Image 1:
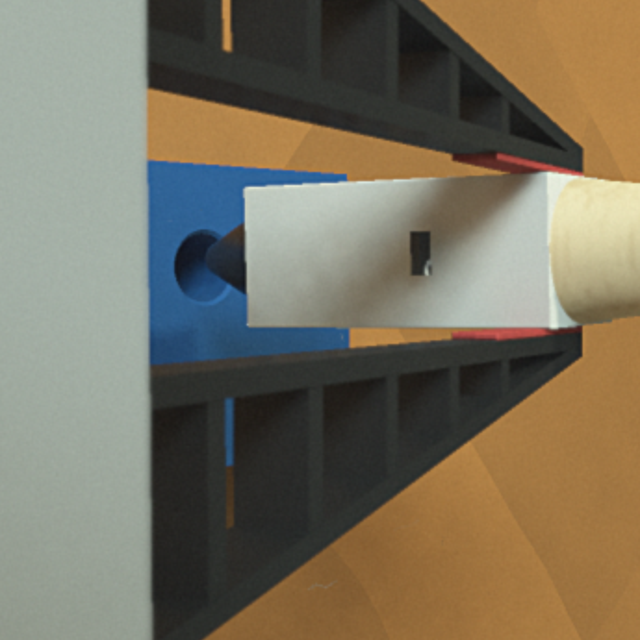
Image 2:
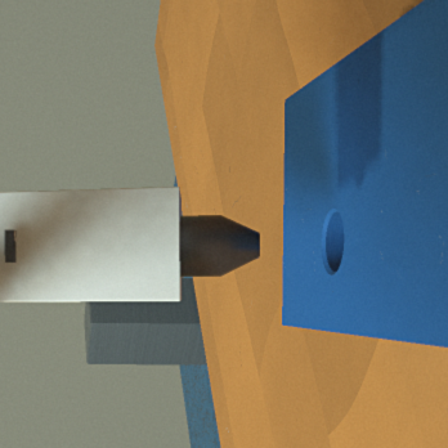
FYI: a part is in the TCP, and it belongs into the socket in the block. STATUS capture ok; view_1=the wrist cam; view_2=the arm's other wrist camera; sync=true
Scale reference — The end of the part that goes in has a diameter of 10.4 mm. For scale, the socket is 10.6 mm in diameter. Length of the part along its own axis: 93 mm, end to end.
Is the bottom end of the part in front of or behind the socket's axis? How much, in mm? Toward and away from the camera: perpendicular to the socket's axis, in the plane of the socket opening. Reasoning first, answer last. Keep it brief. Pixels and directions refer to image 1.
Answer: Image 1: tip at (215, 259), socket at (205, 267)
Image 2: tip at (259, 245), socket at (332, 241)
Let g be the gap along the axis, d the offset away from image 1's camera, and s the offset downward in image 1
s ≈ -1.2 mm
In image 1 it looks 1.3 mm out along the axis: 0.62 g + 0.79 d = 1.3
In image 2 it looks 11.3 mm out along the axis: 0.95 g + 0.32 d + 0.02 s = 11.3
Solving: g = 15.5 mm, d = -10.5 mm
Answer: 10.5 mm in front
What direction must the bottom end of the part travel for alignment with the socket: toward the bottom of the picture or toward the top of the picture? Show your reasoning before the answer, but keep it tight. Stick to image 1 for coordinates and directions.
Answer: Tip at (215, 259), socket at (205, 267)
Gap along the axis ≈ 15.5 mm
Pushed straight in, it lands at (147, 260)
Its miss has a component of 7.8 px toward the top of the picture
Scale that way ≈ 6.63 px/mm
Offset = 7.8 / 6.63 = 1.2 mm
Answer: down
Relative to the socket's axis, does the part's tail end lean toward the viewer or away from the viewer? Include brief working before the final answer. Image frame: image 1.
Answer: Tip at (215, 259)
50 mm back along its center line: (532, 252)
If it were straight, that would be at (489, 256)
The difference has a component of 49.3 px away from the viewer
At about 5.16 px/mm, that's 49.3 / 5.16 = 9.6 mm
Its tail end leans asin(9.6 / 50) = 11° that way, so its tip points toward the viewer
Answer: away
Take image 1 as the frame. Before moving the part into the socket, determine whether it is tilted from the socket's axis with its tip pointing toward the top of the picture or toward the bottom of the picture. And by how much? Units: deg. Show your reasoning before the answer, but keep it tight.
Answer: Tip at (215, 259)
50 mm back along its center line: (532, 252)
If it were straight, that would be at (489, 256)
The difference has a component of 4.5 px toward the top of the picture
At about 8.2 px/mm, that's 4.5 / 8.2 = 0.5 mm
Its tail end leans asin(0.5 / 50) = 1° that way, so its tip points toward the bottom of the picture
Answer: 1° down
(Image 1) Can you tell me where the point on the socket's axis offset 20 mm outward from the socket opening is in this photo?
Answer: (294, 267)
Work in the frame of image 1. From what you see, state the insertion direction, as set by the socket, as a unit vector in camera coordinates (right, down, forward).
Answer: [-0.82, -0.03, 0.57]
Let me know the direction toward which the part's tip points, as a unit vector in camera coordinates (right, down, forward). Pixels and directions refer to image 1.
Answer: [-0.91, -0.01, 0.41]
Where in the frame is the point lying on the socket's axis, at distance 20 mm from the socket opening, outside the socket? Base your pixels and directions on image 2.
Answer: (218, 241)
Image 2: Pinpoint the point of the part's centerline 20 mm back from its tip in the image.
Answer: (137, 247)
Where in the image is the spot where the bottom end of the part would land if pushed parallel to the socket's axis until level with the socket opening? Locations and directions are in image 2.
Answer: (353, 245)
